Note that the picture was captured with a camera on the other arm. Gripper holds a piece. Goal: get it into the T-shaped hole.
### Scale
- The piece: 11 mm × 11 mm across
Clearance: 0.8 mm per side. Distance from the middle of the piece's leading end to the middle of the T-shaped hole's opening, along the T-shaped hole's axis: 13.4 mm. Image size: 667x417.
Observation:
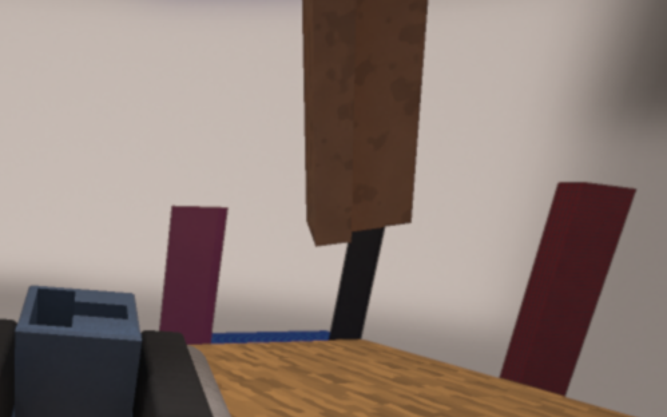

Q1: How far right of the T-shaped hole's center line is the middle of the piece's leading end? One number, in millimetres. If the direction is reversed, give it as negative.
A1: +32.4
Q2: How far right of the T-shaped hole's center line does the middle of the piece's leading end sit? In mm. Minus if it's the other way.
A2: +32.4
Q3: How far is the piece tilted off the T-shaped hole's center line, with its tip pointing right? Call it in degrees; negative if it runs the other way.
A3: +16.3
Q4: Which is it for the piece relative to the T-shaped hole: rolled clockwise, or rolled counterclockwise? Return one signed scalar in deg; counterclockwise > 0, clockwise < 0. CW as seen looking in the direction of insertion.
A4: -12.0
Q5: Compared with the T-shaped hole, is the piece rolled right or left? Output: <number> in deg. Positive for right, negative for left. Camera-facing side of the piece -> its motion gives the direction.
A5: -12.0
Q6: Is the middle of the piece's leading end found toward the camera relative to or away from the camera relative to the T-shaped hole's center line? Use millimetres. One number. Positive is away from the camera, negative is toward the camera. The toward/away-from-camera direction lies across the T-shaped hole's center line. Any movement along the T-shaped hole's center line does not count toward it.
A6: +8.5
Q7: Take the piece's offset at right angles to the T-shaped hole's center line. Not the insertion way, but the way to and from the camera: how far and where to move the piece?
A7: 8.5 mm closer to the camera
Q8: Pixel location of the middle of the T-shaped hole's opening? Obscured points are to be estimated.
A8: (80, 308)
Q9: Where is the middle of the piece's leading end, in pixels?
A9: (358, 226)
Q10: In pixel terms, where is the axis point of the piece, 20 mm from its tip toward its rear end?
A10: (363, 38)
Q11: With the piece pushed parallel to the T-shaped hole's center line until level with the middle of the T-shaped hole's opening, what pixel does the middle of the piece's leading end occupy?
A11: (326, 325)
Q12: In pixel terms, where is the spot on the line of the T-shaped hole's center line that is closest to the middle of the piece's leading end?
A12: (88, 205)
